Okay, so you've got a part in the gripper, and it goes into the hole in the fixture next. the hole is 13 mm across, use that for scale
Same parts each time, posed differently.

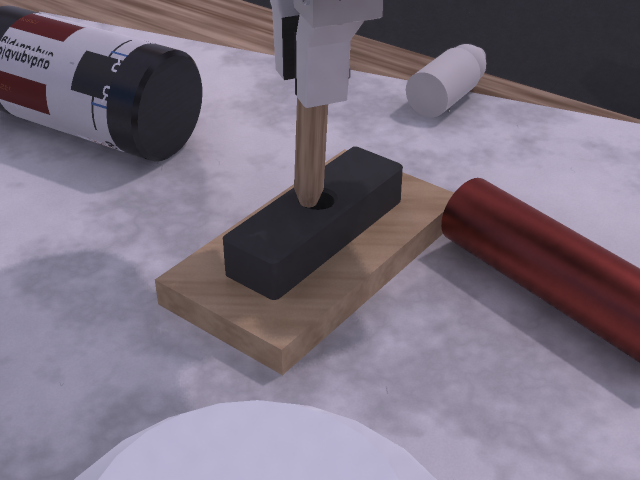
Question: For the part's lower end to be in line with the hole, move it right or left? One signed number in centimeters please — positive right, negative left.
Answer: 0.4
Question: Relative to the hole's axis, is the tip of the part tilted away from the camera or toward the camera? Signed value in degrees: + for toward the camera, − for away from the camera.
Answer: 3.0
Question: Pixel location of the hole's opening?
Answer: (317, 198)
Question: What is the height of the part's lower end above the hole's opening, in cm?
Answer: 0.0 cm

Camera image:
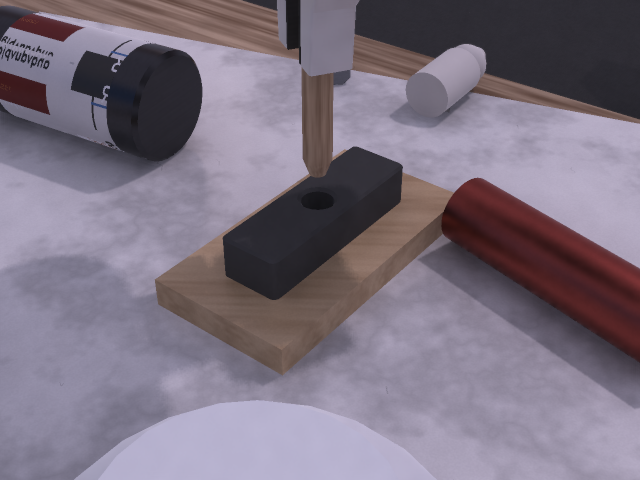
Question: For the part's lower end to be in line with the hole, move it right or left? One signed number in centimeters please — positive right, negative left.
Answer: 0.0
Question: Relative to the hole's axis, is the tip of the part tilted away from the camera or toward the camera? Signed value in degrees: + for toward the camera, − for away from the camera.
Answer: 0.0
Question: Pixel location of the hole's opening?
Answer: (317, 198)
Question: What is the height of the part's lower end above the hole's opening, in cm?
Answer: 1.2 cm

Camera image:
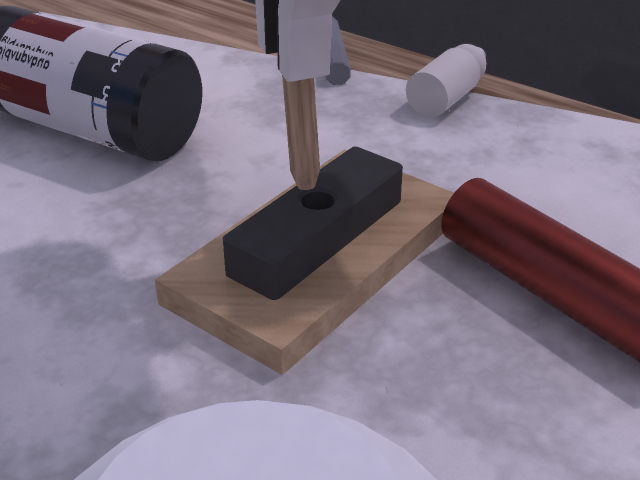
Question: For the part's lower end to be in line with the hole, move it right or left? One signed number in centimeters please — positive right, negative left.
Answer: 0.4
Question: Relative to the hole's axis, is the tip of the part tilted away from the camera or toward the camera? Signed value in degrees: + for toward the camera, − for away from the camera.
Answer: 10.4
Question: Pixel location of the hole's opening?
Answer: (317, 198)
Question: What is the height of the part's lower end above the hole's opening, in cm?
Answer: 0.7 cm

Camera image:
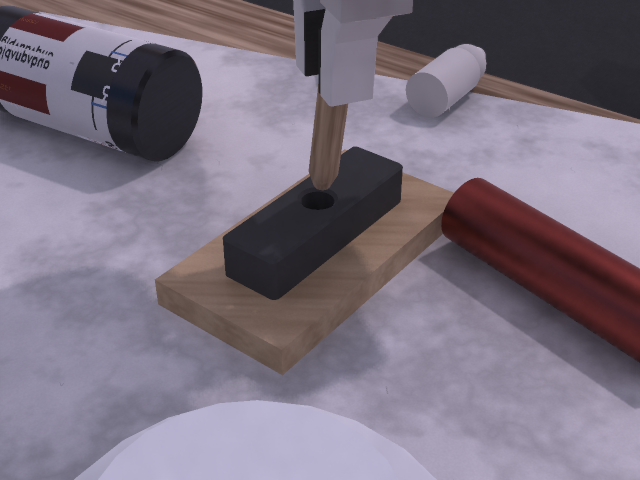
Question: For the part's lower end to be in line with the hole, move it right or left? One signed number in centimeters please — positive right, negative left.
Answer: -0.2
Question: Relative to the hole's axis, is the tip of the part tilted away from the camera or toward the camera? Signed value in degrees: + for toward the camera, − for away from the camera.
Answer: -9.5
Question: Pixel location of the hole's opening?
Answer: (317, 198)
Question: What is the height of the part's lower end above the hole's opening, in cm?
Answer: 0.6 cm

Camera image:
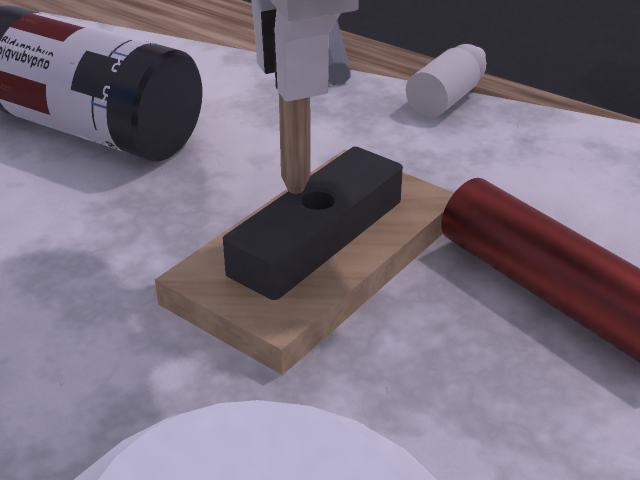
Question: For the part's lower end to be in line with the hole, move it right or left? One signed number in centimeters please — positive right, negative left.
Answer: 0.8
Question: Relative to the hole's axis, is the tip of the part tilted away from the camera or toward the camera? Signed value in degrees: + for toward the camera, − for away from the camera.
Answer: -2.8
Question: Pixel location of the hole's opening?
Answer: (317, 198)
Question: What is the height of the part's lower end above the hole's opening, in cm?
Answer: 0.2 cm

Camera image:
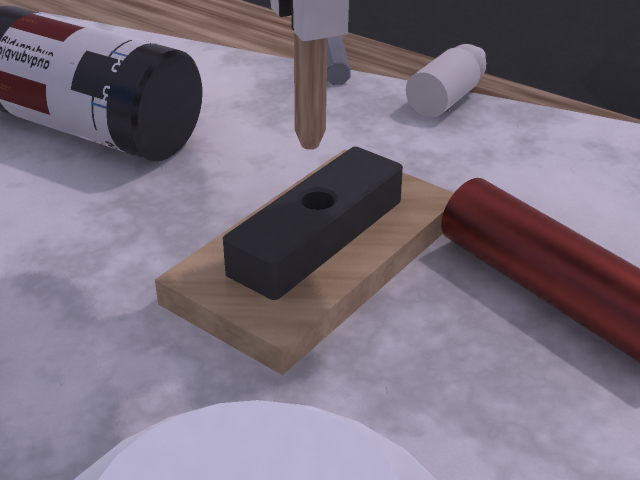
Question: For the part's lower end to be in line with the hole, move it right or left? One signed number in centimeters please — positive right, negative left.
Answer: 0.3
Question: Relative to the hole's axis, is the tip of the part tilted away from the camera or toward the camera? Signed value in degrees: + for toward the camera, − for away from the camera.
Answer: -2.0
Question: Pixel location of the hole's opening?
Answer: (317, 198)
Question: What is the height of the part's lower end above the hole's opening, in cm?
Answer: 2.7 cm

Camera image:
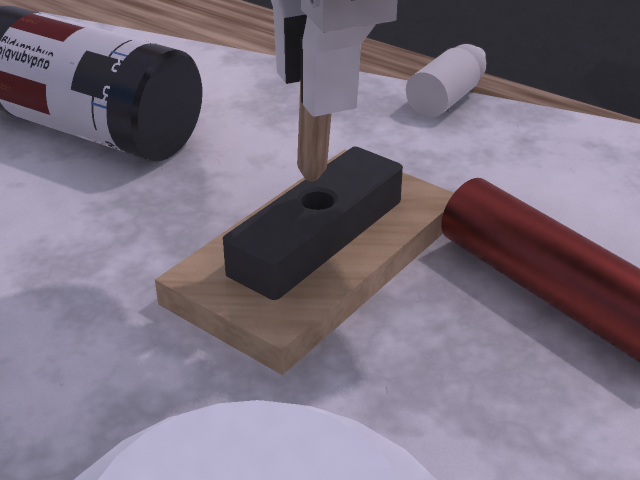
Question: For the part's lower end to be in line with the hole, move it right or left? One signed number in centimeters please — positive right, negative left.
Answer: 0.2
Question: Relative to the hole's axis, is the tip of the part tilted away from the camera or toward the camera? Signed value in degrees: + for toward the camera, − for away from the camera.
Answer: -20.6
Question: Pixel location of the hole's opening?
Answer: (317, 198)
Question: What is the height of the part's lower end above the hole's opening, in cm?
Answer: 1.0 cm

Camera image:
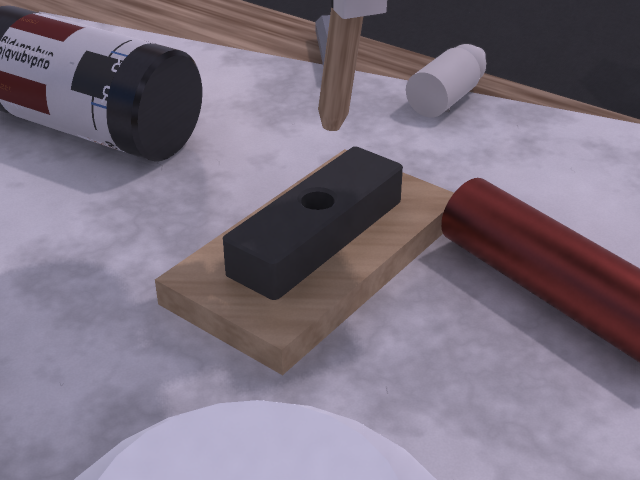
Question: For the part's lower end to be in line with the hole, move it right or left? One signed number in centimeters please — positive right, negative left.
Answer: -0.5
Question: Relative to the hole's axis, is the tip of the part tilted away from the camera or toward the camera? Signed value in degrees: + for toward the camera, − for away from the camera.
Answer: 2.0
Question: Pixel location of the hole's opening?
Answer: (317, 198)
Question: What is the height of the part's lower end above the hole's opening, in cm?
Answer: 3.0 cm
